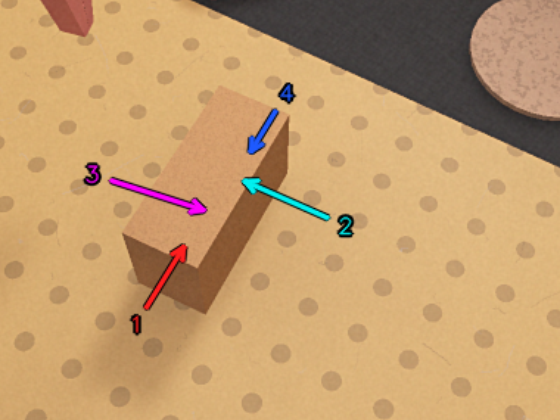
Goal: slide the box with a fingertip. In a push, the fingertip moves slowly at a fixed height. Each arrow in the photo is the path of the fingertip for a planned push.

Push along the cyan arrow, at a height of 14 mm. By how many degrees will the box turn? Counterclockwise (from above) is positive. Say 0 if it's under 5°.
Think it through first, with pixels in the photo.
The push goes from (327, 217) to (245, 181).
In the photo, it goes mostly left.
The center of mass is at (212, 200). Projected to the push's height, it's at (214, 213).
The push's line passes above the center of mass.
Pushing left, above the center of mass, turns it counterclockwise.
Answer: 22
